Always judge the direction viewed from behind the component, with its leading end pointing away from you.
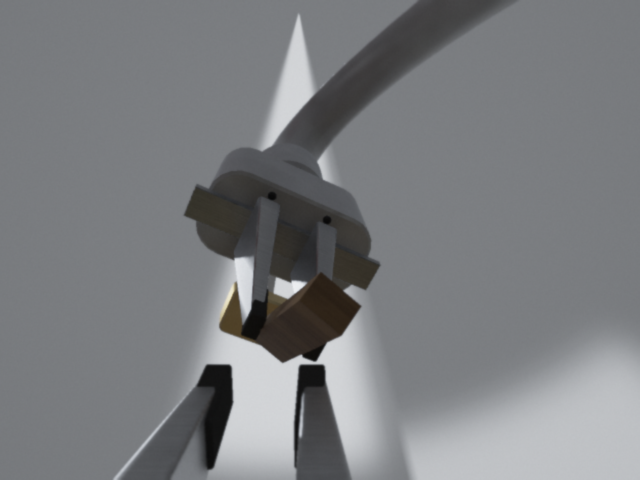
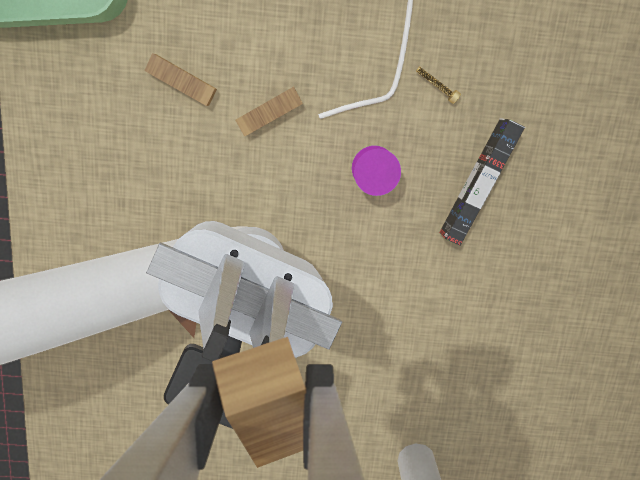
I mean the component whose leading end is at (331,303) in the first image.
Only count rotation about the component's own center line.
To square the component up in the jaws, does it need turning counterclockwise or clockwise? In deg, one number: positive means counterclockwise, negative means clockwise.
-20
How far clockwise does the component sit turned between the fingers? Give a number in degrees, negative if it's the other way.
-20
